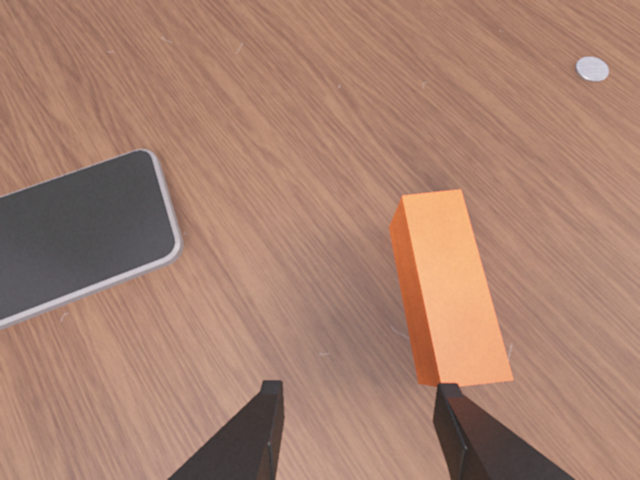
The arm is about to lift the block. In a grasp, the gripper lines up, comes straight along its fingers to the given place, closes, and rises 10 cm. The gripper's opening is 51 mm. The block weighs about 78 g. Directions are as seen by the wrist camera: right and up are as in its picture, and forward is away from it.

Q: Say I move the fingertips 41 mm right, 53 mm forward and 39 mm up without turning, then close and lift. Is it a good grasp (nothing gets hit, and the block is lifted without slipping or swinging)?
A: Yes.

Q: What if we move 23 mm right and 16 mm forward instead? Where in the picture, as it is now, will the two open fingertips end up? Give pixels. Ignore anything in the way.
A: (348, 380) and (481, 382)

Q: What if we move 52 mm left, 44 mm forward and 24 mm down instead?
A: (181, 409) and (290, 411)
